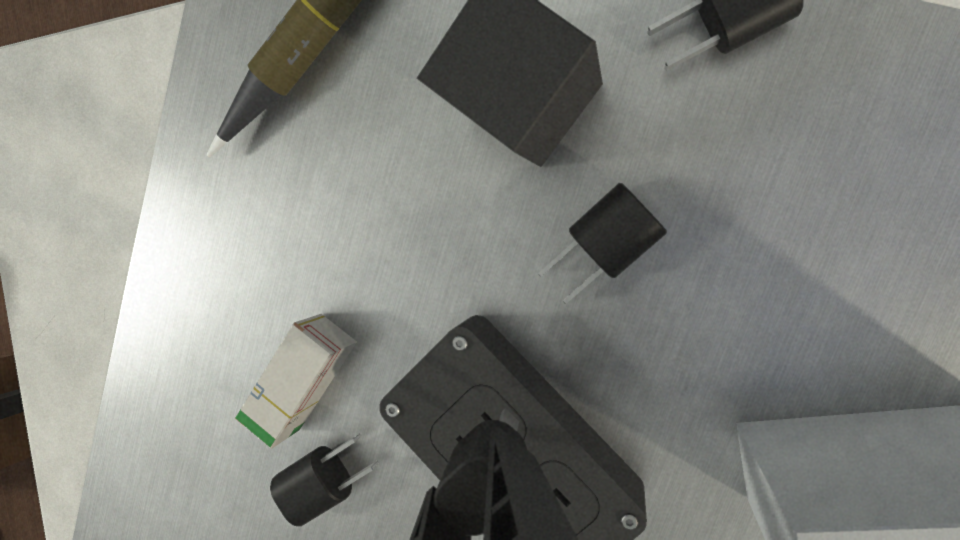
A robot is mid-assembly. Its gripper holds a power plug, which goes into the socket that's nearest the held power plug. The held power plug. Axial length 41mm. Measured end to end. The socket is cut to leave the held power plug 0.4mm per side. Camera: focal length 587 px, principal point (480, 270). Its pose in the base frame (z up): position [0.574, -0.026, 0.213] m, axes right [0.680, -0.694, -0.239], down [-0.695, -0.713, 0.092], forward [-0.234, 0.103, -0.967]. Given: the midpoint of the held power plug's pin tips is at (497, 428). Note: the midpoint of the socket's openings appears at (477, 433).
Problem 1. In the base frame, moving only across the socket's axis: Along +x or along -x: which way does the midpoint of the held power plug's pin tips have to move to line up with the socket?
-x
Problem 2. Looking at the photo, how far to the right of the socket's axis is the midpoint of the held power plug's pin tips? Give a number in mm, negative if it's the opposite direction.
9
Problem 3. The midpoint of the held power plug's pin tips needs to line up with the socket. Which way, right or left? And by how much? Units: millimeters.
9 mm left
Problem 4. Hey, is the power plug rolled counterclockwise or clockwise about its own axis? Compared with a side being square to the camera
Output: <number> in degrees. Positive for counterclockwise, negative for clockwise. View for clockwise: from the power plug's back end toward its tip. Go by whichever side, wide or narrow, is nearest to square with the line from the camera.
-28.1
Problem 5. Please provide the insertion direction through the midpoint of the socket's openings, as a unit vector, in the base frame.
[0.00, 0.00, -1.00]
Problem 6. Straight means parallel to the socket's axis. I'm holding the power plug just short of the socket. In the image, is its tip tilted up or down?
Up
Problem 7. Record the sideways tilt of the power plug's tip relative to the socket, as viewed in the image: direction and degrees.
Left, 4.6°
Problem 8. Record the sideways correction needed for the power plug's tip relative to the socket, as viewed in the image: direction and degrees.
Right, 4.6°
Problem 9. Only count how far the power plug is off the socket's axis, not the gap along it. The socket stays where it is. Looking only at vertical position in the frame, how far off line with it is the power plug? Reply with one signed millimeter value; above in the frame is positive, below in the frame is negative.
+5 mm
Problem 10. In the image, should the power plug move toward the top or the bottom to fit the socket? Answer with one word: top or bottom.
bottom
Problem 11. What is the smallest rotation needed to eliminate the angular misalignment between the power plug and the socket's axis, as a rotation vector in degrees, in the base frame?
[-6, 0, 0]
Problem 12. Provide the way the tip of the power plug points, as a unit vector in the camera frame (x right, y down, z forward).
[0.16, -0.17, 0.97]
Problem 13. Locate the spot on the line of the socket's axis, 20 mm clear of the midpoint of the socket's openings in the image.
(461, 456)
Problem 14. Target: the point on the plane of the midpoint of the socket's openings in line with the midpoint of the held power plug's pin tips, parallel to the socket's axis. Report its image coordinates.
(502, 419)
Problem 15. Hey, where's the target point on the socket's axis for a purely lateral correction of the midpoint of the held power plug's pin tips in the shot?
(471, 441)
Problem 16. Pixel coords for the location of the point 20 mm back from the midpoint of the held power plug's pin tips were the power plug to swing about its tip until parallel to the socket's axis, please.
(482, 452)
